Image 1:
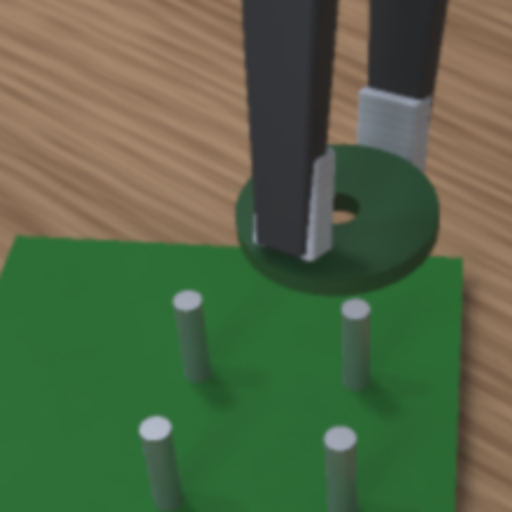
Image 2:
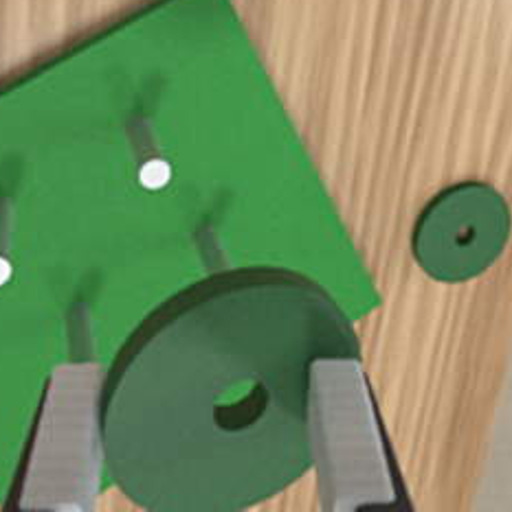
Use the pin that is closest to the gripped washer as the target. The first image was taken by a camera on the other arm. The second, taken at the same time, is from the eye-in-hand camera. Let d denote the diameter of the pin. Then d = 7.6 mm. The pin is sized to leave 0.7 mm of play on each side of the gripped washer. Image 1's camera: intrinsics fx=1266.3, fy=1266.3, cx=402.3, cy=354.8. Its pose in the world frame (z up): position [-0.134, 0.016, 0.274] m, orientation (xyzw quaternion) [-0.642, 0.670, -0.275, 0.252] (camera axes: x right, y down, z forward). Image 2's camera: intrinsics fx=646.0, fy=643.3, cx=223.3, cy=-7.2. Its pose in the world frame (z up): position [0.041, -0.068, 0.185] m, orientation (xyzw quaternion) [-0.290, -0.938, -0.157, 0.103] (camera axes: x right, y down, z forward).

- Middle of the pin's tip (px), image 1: (340, 438)
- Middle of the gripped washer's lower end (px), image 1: (338, 226)
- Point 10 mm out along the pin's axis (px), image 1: (339, 411)
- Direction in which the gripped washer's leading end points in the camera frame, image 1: [0.00, 0.67, 0.74]
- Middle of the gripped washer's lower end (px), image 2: (230, 380)
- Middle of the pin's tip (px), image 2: (155, 174)
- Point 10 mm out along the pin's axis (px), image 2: (162, 194)
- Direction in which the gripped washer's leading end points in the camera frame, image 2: [-0.32, -0.23, 0.92]
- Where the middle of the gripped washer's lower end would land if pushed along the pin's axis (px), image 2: (152, 172)
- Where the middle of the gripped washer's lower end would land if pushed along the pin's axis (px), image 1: (344, 438)
